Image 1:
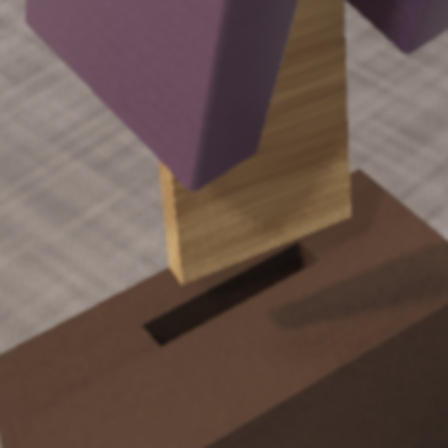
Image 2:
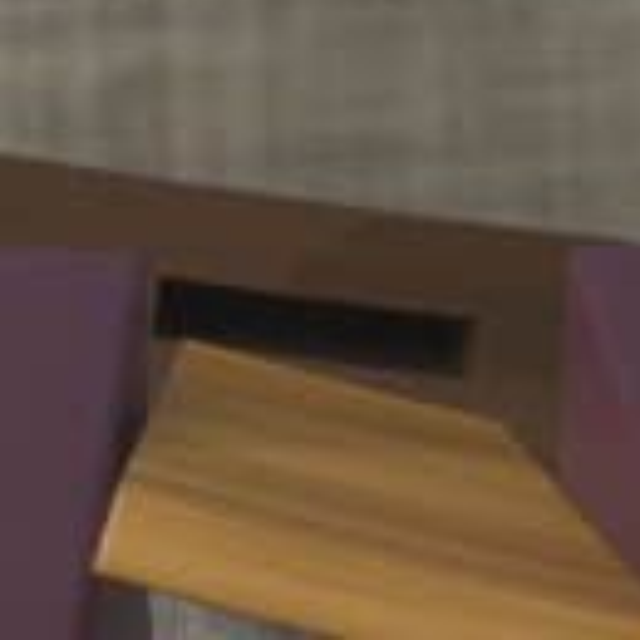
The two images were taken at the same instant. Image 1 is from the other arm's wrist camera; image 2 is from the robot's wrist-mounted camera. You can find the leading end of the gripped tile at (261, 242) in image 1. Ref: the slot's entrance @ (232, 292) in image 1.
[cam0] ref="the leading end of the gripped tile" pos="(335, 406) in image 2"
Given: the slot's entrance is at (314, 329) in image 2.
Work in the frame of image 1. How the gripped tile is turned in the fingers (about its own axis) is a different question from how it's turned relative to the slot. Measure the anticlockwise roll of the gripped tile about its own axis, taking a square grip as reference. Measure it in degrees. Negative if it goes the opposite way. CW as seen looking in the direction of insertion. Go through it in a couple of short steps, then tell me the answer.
Across its leading end, its midline runs from (176, 277) to (343, 209)
Square in the fingers, that would run from (190, 291) to (328, 196)
So it's rolled about 16° clockwise
Final answer: -16
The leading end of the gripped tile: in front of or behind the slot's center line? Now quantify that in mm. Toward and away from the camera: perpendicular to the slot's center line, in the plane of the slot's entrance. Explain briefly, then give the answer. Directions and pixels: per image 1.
Leading end at (261, 242), slot at (232, 292)
Gap along the axis ≈ 8.1 mm
Pushed straight in, it lands at (266, 305)
Its miss has a component of 16.0 px toward the viewer
Scale that way ≈ 7.1 px/mm
Offset = 16.0 / 7.1 = 2.3 mm
Final answer: in front, 2.3 mm
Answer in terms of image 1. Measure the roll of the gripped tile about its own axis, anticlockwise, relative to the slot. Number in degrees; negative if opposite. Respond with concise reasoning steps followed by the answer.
Across its leading end, its midline runs from (176, 277) to (343, 209)
Matched to the slot, that would run from (182, 284) to (337, 203)
So it's rolled about 8° clockwise
Final answer: -8
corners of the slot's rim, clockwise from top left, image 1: (140, 325), (298, 241), (320, 260), (161, 347)
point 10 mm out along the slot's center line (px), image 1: (226, 215)
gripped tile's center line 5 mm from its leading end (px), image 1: (259, 202)
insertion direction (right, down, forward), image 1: [0.00, 0.85, 0.52]
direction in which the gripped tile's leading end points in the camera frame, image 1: [0.00, 0.85, 0.52]
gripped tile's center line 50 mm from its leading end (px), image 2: (384, 576)
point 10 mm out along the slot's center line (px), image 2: (318, 343)
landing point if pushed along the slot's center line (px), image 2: (331, 391)
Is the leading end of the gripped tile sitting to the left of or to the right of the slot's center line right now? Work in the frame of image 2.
right
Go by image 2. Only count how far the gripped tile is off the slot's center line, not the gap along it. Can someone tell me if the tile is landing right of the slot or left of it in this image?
It's landing right of it.
